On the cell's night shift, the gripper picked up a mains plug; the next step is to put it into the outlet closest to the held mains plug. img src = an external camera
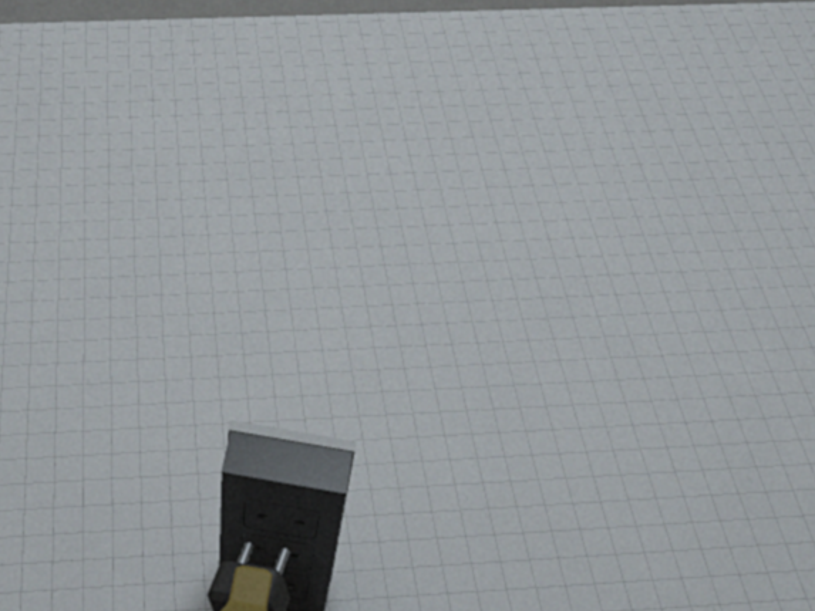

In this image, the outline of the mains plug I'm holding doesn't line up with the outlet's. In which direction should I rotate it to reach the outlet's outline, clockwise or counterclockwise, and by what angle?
Clockwise, 15°.
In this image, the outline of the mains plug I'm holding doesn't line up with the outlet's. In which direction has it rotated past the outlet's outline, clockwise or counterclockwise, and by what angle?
Counterclockwise, 15°.
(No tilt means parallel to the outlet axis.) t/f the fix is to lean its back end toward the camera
false
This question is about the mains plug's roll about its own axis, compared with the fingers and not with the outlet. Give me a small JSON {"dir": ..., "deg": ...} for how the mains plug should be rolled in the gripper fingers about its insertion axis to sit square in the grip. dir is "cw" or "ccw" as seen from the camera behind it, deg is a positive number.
{"dir": "cw", "deg": 16}
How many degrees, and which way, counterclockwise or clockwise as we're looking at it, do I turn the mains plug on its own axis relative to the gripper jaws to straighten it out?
16 degrees clockwise
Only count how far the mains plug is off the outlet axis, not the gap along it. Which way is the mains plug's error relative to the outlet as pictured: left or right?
Left
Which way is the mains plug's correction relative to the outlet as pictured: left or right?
Right
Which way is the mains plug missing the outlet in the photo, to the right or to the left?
It's missing it to the left.
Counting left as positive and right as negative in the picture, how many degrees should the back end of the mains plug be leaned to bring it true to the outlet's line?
-9°
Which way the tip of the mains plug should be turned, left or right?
It should be turned to the left.
